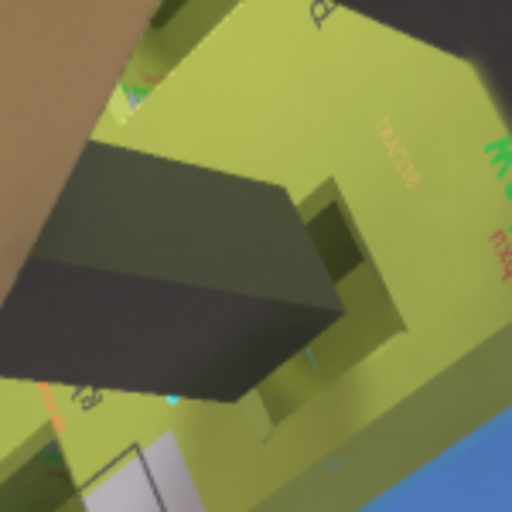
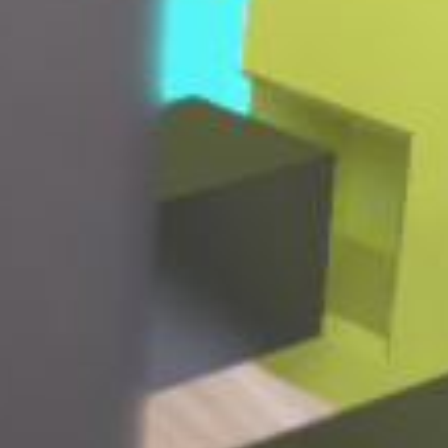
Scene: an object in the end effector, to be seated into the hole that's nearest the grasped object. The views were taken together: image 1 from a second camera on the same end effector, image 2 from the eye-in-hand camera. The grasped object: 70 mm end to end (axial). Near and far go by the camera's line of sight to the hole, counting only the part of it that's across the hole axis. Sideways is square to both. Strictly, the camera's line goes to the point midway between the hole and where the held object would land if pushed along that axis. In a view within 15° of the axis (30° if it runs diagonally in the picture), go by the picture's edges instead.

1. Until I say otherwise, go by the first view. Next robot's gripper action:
Tilt the object's back end 2.4° up in the image, pivoting on its leading end. Shift the object 0.7 mm down in the image and 0.8 mm closer to the camera. Then slide it straight in.
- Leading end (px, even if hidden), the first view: (262, 297)
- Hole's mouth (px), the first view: (294, 313)
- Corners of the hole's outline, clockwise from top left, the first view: (207, 297), (326, 196), (390, 329), (264, 425)
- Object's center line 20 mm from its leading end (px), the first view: (125, 273)
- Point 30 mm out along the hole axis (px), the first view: (91, 263)
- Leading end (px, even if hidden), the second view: (261, 210)
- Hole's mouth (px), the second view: (303, 211)
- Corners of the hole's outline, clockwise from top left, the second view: (236, 85), (395, 145), (373, 343), (219, 270)
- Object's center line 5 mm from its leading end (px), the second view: (213, 224)
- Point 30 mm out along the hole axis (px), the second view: (2, 293)
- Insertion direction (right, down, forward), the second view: [0.82, -0.12, 0.55]
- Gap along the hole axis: 4.7 mm
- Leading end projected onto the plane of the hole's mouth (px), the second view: (304, 199)
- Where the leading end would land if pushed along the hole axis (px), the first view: (291, 304)
